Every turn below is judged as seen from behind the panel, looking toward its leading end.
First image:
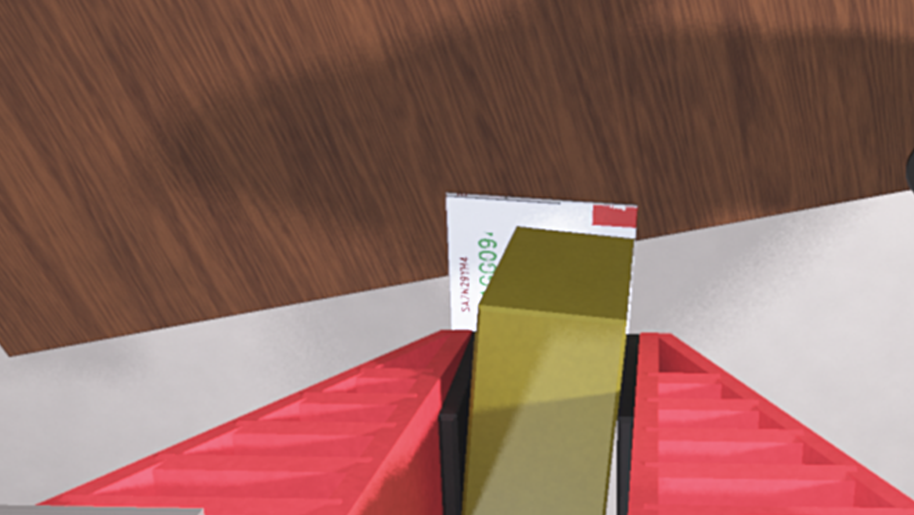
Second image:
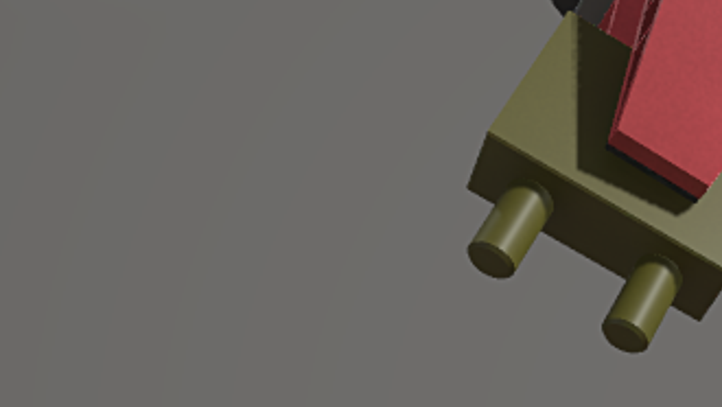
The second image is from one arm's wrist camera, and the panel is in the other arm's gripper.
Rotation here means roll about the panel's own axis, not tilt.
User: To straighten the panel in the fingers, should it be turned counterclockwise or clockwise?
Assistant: Counterclockwise
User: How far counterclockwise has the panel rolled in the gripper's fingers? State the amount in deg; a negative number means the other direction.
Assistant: -5
